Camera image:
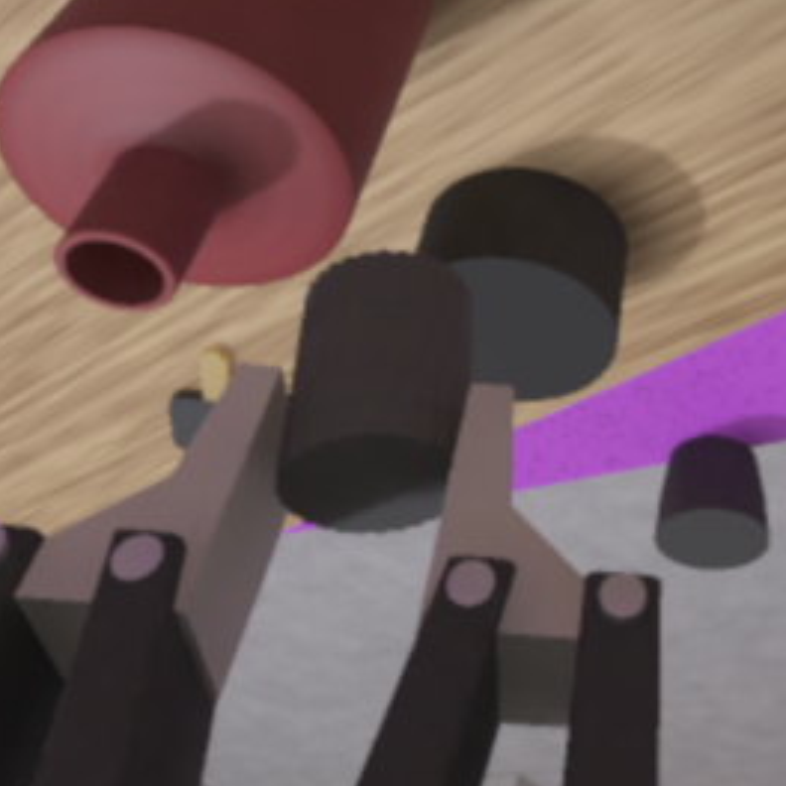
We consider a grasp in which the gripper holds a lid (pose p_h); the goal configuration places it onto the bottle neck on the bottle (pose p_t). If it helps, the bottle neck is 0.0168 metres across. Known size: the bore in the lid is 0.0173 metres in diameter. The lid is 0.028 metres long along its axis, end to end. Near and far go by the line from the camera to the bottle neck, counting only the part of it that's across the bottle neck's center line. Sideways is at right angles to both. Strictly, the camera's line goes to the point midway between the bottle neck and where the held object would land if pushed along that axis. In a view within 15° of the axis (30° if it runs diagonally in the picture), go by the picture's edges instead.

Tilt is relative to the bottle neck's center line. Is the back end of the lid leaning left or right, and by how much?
Right, 9.9°

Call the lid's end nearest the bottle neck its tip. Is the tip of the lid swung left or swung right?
It's swung left.

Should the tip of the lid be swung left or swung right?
It should be swung right.

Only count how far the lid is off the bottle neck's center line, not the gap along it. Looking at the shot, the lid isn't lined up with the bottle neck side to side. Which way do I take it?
Left

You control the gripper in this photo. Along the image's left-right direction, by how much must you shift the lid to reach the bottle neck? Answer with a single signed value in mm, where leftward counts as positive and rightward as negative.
+34.9 mm
